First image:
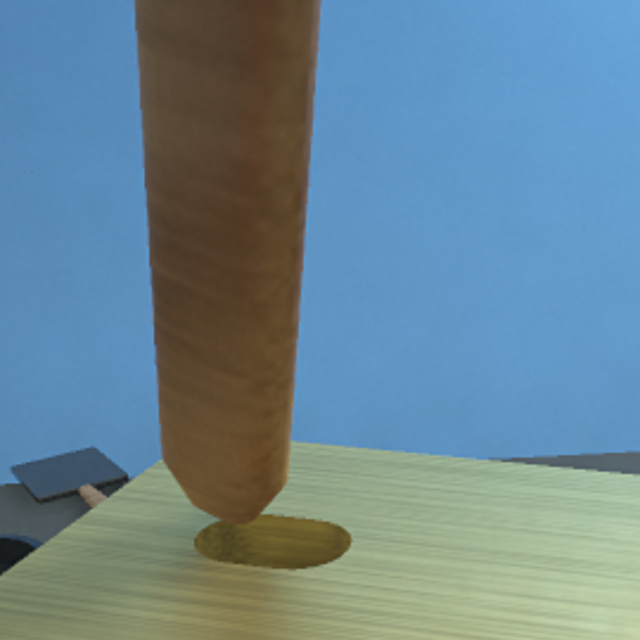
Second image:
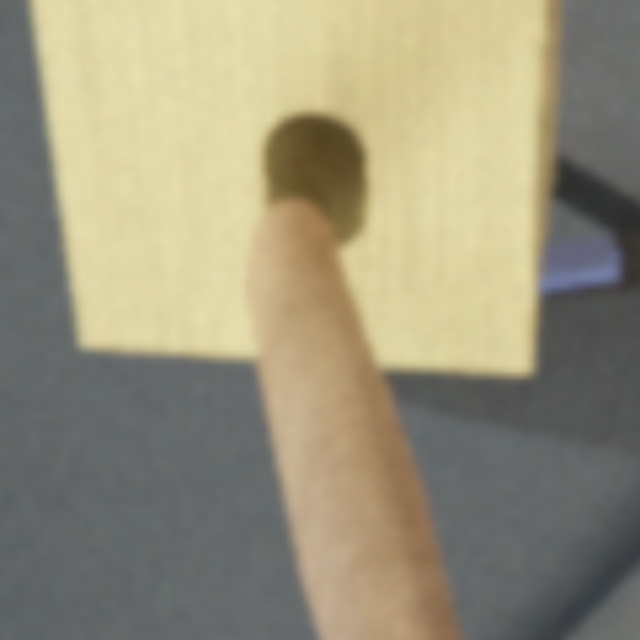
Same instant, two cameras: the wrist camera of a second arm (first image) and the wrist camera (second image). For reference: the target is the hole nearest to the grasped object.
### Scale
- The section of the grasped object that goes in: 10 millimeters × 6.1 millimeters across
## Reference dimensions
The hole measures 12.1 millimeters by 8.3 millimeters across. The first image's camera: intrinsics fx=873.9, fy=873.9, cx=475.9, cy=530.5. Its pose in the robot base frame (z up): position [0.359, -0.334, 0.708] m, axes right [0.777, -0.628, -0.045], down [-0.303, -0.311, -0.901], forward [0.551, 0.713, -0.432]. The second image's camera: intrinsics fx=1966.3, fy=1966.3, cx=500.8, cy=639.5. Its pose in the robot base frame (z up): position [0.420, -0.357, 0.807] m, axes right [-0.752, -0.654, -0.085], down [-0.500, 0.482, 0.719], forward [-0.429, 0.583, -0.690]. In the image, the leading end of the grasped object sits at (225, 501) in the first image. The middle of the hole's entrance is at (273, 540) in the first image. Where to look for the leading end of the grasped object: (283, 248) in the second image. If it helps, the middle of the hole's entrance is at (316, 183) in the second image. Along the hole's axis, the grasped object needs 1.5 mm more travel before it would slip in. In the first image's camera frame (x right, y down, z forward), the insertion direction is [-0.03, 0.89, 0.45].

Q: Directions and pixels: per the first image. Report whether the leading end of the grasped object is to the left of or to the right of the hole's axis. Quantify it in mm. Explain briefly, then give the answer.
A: Leading end at (225, 501), hole at (273, 540)
Gap along the axis ≈ 1.5 mm
Pushed straight in, it lands at (227, 519)
Its miss has a component of 43.8 px to the left
Scale that way ≈ 13.17 px/mm
Offset = 43.8 / 13.17 = 3.3 mm
Answer: 3.3 mm left

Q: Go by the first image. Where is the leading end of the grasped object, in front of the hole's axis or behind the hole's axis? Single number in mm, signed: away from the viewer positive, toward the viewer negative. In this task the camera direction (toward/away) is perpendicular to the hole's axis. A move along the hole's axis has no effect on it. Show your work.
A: The first image: leading end at (225, 501), hole at (273, 540)
The second image: leading end at (283, 248), hole at (316, 183)
Let g be the gap along the axis, d the offset away from the first image's camera, and s the offset to the right in the first image
s ≈ -3.3 mm
In the first image it looks 3.4 mm out along the axis: 0.89 g + 0.46 d + 0.01 s = 3.4
In the second image it looks -1.0 mm across the axis (right is positive): -0.73 d - 0.68 s = -1.0
Solving: g = 1.6 mm, d = 4.4 mm
Answer: 4.4

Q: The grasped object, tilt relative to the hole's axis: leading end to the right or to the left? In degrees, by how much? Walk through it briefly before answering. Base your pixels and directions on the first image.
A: Leading end at (225, 501)
20 mm back along its center line: (226, 272)
If it were straight, that would be at (194, 238)
The difference has a component of 28.8 px to the right
At about 15.66 px/mm, that's 28.8 / 15.66 = 1.8 mm
Its tail end leans asin(1.8 / 20) = 5° that way, so its leading end points to the left
Answer: 5 degrees left

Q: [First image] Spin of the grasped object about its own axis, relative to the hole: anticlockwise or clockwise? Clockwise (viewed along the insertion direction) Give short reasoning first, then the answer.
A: Across its leading end, its midline runs from (193, 486) to (257, 517)
Matched to the hole, that would run from (189, 490) to (260, 512)
So it's rolled about 11° clockwise
Answer: Clockwise

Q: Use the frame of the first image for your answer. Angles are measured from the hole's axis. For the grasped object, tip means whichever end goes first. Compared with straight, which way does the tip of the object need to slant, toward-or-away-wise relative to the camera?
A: Toward the camera

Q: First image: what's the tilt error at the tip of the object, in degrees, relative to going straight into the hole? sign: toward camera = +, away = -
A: -19°

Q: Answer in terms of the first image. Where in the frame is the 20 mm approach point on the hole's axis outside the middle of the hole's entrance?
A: (249, 272)

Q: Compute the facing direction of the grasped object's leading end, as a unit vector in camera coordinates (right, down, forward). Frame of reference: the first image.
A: [-0.20, 0.71, 0.68]

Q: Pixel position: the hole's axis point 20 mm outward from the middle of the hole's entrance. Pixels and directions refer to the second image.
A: (274, 326)

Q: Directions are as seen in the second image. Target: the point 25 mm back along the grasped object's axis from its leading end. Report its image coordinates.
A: (315, 362)

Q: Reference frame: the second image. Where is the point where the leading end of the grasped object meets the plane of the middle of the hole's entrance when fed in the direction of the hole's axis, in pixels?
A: (286, 238)

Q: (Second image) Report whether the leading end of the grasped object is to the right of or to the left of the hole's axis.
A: Left

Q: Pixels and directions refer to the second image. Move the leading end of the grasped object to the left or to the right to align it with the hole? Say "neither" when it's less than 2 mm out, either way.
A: neither
